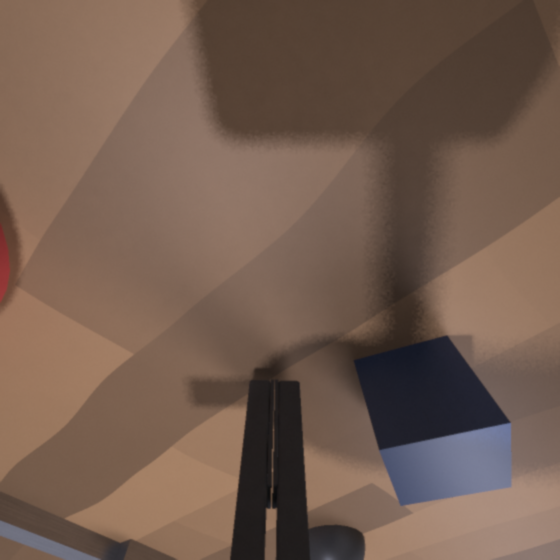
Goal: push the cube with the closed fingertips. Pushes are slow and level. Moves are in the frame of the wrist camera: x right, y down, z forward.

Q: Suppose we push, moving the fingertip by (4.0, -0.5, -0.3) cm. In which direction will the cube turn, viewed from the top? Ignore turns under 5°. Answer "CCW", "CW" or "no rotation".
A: CW

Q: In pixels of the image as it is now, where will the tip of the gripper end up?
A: (378, 382)
